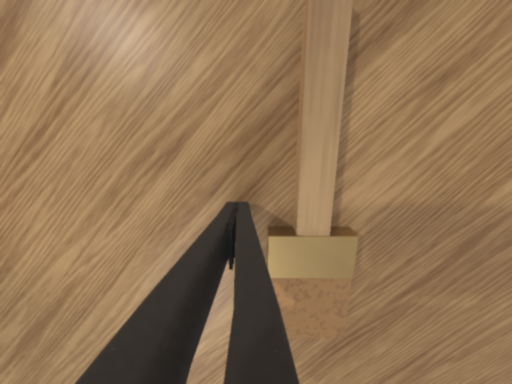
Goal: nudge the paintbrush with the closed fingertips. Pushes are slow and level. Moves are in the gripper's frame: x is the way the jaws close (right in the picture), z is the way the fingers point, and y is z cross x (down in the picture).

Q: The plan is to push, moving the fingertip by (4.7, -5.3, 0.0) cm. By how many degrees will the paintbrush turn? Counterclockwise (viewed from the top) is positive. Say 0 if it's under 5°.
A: -13

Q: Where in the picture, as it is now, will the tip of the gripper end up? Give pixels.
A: (334, 114)
